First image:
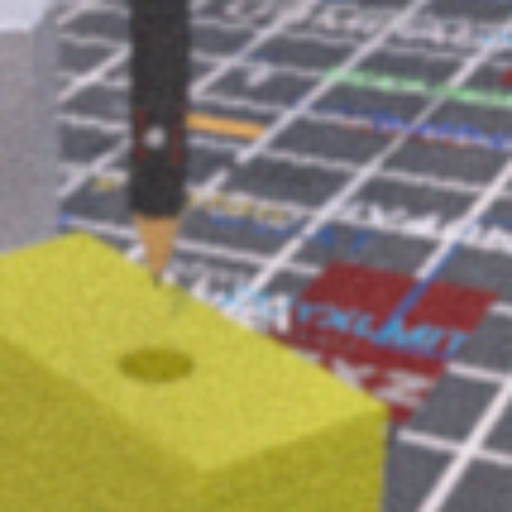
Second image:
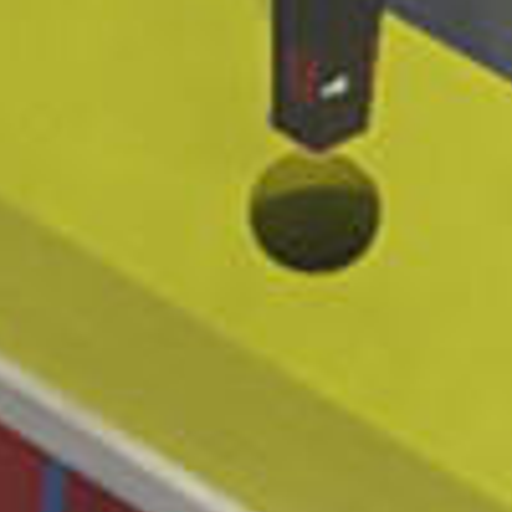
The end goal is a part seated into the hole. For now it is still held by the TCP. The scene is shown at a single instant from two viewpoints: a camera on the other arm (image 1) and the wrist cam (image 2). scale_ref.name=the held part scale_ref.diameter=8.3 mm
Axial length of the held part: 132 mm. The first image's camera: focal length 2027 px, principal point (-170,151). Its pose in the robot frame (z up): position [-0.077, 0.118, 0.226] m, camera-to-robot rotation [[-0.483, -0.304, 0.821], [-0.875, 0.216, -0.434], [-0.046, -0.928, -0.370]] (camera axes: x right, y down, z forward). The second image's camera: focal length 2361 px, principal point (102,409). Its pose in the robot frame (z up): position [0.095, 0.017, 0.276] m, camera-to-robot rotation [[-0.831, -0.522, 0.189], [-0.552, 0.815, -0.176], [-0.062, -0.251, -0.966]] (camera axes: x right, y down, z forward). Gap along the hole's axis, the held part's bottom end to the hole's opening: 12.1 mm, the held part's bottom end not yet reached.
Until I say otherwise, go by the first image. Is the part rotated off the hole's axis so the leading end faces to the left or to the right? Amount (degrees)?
0°
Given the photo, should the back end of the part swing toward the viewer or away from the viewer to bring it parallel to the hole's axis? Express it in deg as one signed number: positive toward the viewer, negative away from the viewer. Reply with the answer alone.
0
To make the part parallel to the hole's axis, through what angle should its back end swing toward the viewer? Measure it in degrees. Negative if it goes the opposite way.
0
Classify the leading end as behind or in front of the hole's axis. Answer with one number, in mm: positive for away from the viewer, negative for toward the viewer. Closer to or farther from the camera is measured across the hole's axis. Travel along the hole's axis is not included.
0
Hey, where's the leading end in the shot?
(157,287)
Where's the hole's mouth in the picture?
(156,364)
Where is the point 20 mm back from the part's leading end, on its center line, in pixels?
(158,153)
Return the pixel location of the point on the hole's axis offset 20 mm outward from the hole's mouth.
(158,235)
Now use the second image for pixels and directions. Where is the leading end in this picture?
(316,159)
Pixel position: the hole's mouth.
(314,211)
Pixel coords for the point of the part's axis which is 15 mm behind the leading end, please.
(321,85)
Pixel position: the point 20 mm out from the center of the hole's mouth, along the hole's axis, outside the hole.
(321,122)
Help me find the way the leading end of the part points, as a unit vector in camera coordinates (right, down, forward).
[0.06, 0.25, 0.97]
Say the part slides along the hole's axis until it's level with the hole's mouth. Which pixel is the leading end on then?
(312,210)
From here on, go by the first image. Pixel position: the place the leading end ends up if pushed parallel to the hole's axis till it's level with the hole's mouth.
(155,364)
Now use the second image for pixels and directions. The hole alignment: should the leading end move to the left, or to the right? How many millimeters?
0 mm
